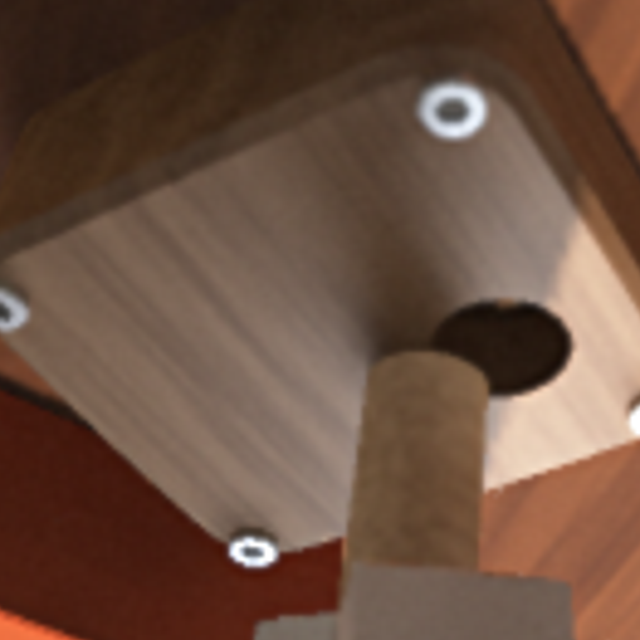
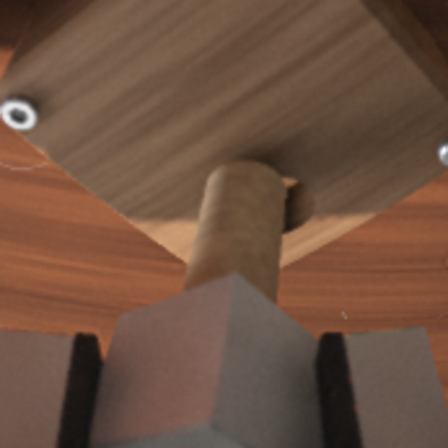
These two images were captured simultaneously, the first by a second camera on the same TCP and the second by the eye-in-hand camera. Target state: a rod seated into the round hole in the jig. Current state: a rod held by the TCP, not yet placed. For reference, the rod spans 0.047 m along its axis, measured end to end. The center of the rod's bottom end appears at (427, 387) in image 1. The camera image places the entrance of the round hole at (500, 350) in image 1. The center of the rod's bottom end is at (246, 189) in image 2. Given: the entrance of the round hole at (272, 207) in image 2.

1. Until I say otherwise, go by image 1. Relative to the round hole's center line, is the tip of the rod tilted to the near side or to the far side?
Near side

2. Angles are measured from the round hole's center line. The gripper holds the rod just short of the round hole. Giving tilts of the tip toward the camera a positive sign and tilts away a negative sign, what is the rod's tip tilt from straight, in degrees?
+7.4°

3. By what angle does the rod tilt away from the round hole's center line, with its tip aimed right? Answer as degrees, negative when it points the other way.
4.6

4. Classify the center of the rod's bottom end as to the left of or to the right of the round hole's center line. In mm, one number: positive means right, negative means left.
-7.1

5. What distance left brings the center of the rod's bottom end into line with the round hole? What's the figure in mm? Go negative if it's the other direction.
-7.1

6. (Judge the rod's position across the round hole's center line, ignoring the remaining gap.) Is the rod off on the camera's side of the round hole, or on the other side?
the other side

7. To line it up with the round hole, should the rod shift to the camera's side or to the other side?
the camera's side
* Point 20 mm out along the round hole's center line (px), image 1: (510, 520)
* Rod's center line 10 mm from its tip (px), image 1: (418, 477)
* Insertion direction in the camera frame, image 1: [0.01, -0.57, 0.82]
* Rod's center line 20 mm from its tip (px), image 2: (230, 289)
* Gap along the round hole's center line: 2.0 mm
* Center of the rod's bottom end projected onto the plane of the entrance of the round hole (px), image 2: (245, 181)
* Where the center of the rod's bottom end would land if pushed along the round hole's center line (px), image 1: (427, 372)

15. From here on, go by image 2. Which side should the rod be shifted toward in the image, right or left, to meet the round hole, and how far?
Right, 3.7 mm

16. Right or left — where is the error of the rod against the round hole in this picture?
Left
